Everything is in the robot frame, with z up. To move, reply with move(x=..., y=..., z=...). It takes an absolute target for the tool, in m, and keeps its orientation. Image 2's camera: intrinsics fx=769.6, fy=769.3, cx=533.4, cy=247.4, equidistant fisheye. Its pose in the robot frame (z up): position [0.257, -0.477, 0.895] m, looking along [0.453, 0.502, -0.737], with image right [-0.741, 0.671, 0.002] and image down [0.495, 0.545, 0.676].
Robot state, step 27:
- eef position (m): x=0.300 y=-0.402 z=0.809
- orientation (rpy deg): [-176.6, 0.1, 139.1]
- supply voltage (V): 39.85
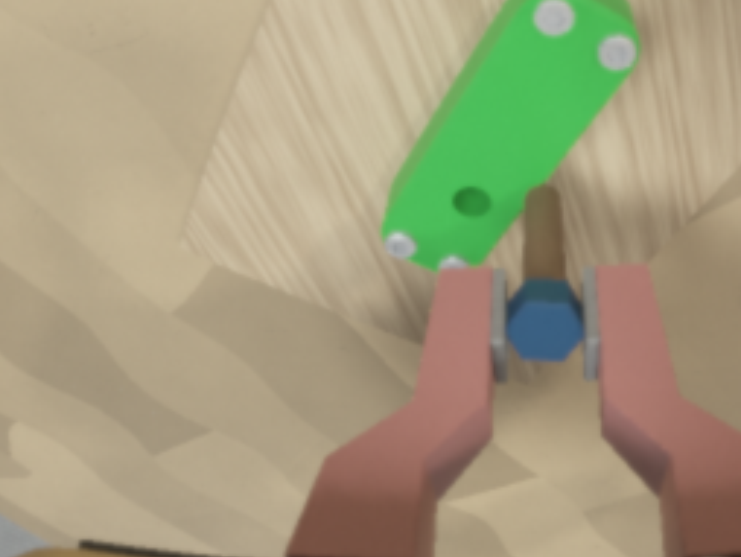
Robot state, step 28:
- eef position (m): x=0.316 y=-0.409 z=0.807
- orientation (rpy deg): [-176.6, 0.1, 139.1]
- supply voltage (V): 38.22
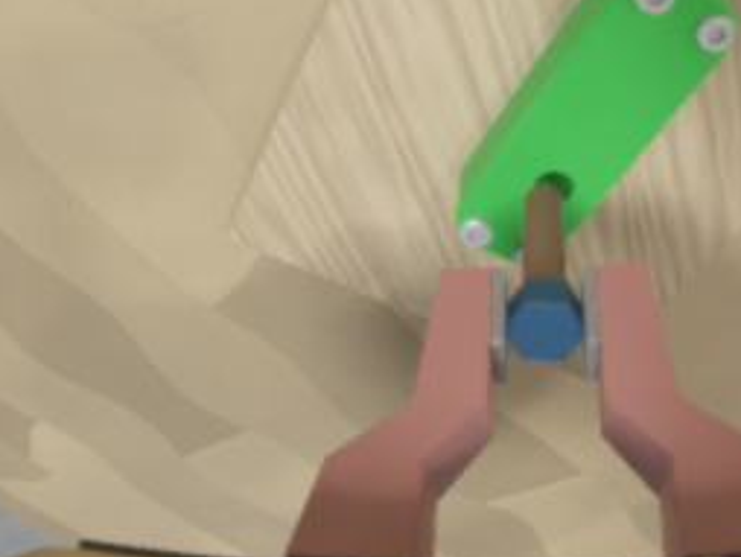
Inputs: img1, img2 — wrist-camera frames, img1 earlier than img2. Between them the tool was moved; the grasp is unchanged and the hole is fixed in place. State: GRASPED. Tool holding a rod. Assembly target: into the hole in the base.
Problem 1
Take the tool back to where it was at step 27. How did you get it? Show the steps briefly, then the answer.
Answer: Now at x=0.316 y=-0.409 z=0.807
Move by x=-0.016 y=0.007 z=0.002
x: 0.316 - 0.016 = 0.300
y: -0.409 + 0.007 = -0.402
z: 0.807 + 0.002 = 0.809
=> move(x=0.300, y=-0.402, z=0.809)
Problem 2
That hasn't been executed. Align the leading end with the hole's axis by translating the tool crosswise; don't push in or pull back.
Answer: move(x=0.313, y=-0.410, z=0.807)
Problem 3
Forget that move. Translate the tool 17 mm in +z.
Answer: move(x=0.316, y=-0.409, z=0.824)
